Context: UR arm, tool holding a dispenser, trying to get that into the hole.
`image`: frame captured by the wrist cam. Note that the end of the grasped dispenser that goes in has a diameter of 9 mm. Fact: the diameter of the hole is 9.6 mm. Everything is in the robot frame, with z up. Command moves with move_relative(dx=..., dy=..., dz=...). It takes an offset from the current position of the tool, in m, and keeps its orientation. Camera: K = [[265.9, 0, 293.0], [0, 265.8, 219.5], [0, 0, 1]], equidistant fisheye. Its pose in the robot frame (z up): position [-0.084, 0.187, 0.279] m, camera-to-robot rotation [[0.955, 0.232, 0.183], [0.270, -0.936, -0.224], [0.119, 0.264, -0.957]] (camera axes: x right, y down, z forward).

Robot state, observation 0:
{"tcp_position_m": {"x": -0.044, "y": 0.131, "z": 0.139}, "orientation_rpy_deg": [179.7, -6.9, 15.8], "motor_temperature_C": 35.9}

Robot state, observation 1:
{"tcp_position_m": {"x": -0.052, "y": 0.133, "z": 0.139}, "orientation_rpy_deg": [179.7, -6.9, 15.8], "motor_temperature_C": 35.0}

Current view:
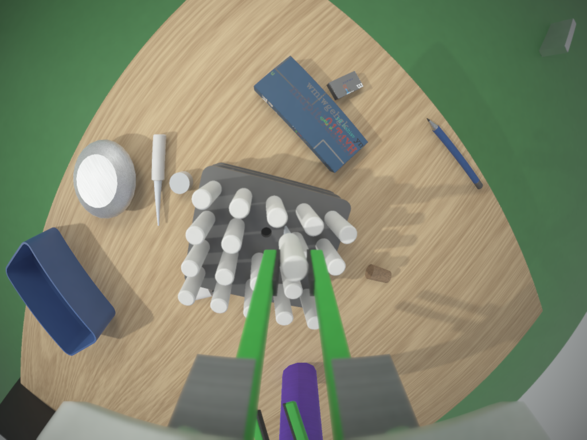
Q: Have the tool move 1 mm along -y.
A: move_relative(dx=0.000, dy=-0.001, dz=0.000)
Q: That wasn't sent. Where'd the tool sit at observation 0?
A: {"x": -0.044, "y": 0.131, "z": 0.139}
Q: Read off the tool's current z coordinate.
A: 0.139
